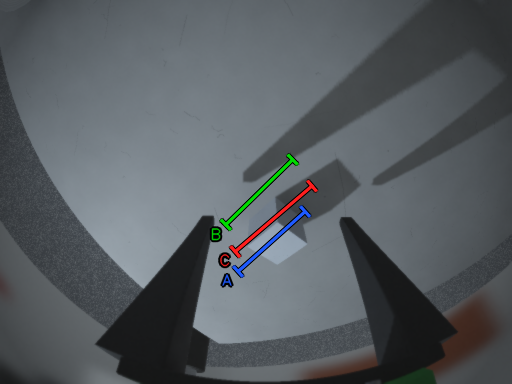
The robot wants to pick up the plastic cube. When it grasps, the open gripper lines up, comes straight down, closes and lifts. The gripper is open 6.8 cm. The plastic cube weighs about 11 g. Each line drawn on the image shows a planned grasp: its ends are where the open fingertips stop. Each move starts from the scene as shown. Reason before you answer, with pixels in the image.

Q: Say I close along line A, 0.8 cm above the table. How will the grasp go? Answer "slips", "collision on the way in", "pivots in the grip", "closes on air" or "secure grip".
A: Open fingertips: (238, 271) and (305, 211)
Way in: clear.
The fingers overlap it by 1.5 cm from their tips.
Width at the pads: 2.3 cm
Once gripped, the pads press on it head-on.
Weight: about 11 g
Center of mass: (276, 231), 0.6 cm horizontally from the middle of where it's gripped
The pads can hold that.
Answer: secure grip

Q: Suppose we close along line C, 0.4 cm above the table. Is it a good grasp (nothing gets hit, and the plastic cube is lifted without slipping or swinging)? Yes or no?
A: Open fingertips: (235, 251) and (312, 186)
Way in: clear.
The fingers overlap it by 1.9 cm from their tips.
Width at the pads: 2.2 cm
Once gripped, the pads press on it head-on.
Weight: about 11 g
Center of mass: (276, 231), 0.3 cm horizontally from the middle of where it's gripped
The pads can hold that.
Answer: Yes
